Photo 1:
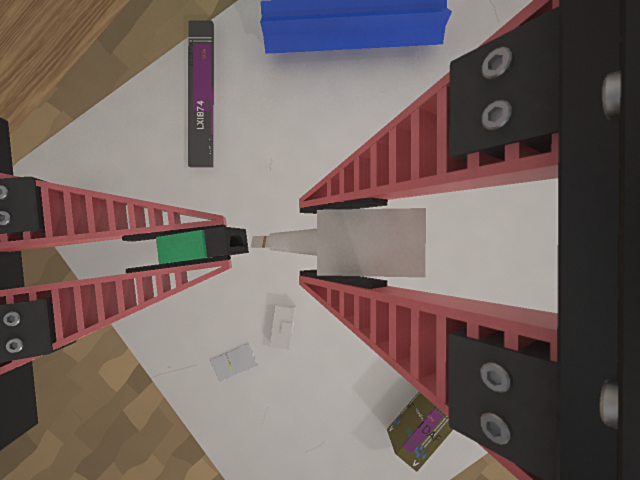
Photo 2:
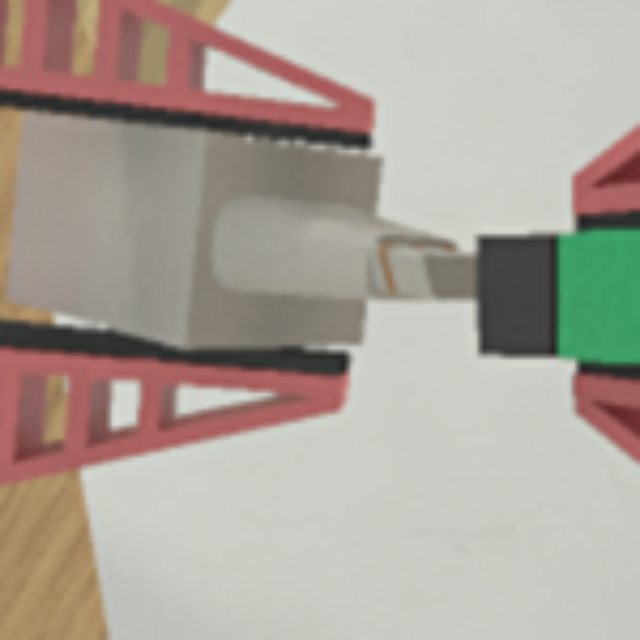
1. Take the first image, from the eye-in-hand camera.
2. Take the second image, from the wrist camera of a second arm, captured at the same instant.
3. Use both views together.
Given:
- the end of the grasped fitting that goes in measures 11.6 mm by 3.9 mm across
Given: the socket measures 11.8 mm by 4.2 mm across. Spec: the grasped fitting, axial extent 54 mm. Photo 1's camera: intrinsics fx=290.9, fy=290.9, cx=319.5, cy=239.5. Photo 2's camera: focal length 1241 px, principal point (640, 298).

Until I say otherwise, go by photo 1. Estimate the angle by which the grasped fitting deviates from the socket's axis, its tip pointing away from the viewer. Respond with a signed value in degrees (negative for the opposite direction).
1

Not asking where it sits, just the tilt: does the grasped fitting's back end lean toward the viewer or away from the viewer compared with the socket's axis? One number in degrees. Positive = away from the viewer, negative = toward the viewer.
-1

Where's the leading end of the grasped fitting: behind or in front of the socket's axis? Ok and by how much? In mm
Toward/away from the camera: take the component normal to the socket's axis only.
In front, 1.4 mm

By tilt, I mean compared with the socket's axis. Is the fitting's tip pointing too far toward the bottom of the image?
No
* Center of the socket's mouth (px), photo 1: (237, 240)
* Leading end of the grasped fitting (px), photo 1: (256, 241)
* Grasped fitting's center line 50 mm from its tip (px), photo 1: (406, 241)
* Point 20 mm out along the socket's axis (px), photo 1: (291, 232)
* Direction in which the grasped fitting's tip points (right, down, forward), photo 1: [-0.99, 0.00, 0.17]
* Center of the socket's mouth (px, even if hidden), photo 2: (546, 294)
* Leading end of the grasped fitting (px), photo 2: (467, 278)
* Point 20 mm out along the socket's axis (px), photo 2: (378, 293)
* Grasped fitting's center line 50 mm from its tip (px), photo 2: (128, 217)
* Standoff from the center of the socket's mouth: 7.7 mm
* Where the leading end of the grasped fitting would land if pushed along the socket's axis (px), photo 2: (536, 278)
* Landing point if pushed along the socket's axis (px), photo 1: (236, 244)

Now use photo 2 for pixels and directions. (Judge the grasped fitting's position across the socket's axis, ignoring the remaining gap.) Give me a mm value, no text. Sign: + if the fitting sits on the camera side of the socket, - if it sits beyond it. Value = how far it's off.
1.3

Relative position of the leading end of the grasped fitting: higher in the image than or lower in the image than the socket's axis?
Higher
